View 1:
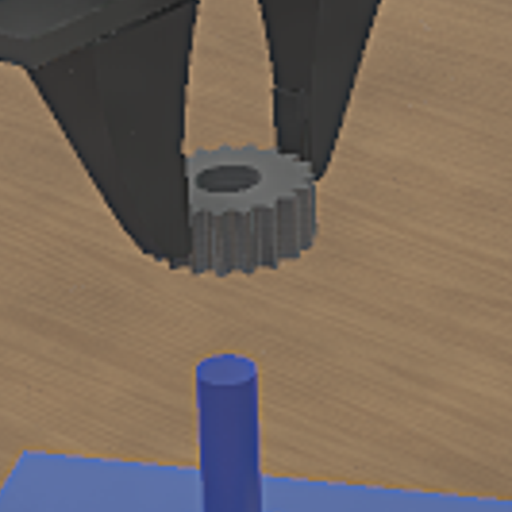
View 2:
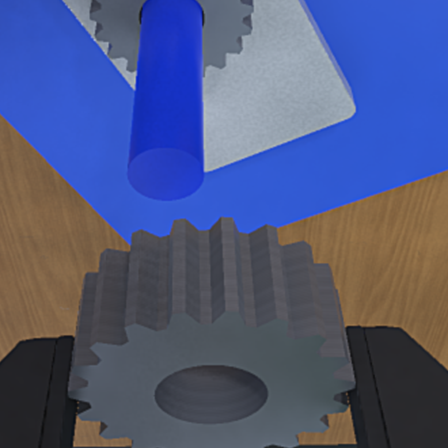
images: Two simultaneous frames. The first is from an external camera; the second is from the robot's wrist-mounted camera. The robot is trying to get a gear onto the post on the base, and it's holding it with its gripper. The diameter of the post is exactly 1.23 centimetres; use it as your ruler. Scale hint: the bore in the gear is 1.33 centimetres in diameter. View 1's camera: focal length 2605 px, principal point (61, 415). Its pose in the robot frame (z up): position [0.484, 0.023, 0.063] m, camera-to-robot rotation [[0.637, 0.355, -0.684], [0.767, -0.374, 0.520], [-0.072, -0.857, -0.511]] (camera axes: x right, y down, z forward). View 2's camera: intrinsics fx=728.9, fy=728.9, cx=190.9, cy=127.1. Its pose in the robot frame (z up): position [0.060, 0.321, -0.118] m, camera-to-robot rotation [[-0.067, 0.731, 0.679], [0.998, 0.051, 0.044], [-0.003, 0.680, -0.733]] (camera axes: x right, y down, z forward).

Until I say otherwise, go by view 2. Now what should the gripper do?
Tilt the gear's tail end 2° farther from the camera, pivoting on its leading end. Move the gear 6 mm left and 3 mm farther from the camera. Then slide it straight on.
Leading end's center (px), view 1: (232, 239)
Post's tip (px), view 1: (226, 370)
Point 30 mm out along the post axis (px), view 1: (220, 236)
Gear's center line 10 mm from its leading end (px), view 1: (229, 192)
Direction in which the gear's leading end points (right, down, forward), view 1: [0.09, 0.87, 0.48]
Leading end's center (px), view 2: (208, 303)
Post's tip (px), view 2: (165, 175)
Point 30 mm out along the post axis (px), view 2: (159, 344)
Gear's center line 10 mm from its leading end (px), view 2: (210, 372)
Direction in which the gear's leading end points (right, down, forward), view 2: [-0.01, -0.65, 0.76]
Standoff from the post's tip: 26 mm
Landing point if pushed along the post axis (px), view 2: (206, 162)
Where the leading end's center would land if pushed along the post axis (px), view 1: (237, 353)
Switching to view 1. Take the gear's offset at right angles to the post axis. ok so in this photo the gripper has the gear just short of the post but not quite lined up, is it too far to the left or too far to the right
too far to the right
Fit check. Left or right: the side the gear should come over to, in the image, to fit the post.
Left
